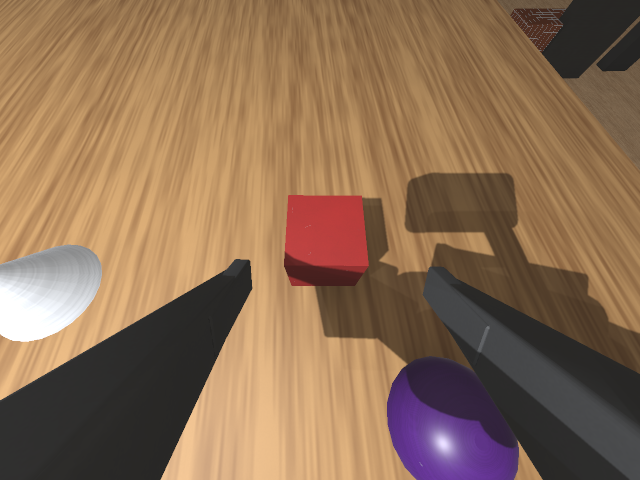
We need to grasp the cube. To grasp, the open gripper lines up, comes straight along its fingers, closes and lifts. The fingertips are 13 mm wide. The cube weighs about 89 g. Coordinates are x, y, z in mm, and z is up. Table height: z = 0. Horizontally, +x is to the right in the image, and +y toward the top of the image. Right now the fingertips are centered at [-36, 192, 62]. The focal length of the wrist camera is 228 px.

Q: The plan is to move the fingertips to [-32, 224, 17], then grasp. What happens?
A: It's held firmly, and lifts cleanly.

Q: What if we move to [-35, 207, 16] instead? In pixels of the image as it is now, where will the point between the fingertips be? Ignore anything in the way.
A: [331, 273]

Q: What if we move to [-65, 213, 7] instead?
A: [288, 269]

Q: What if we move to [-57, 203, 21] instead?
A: [298, 278]

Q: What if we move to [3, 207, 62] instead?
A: [416, 249]

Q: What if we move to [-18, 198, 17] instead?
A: [358, 287]
